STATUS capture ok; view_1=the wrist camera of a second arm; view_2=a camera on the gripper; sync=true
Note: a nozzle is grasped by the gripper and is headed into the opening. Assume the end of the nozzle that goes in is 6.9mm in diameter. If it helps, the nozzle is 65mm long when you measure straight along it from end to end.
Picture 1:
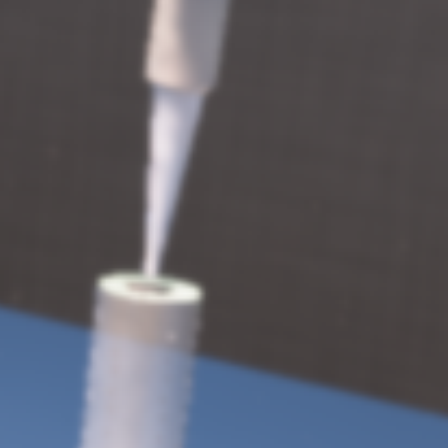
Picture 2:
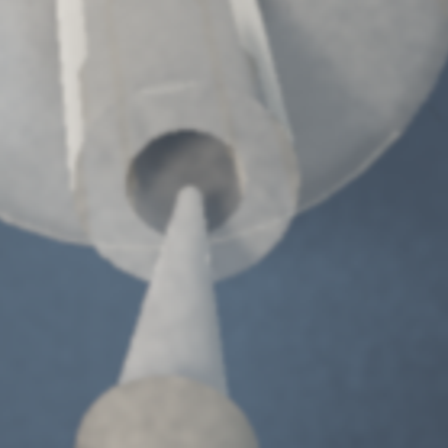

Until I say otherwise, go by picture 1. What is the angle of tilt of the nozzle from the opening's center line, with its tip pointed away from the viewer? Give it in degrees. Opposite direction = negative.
7
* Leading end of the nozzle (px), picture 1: (150, 275)
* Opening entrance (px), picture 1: (150, 288)
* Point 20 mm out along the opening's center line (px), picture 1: (165, 150)
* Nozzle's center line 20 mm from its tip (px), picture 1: (171, 141)
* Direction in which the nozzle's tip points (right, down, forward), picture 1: [-0.11, 0.94, 0.33]
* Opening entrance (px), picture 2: (185, 183)
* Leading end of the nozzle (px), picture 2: (190, 197)
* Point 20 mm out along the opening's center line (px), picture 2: (213, 352)
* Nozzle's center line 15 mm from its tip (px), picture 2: (179, 319)
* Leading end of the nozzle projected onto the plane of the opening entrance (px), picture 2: (187, 183)
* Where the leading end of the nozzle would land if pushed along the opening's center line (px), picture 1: (149, 288)
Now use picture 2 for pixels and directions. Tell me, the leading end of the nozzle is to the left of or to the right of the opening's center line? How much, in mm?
0.1 mm right
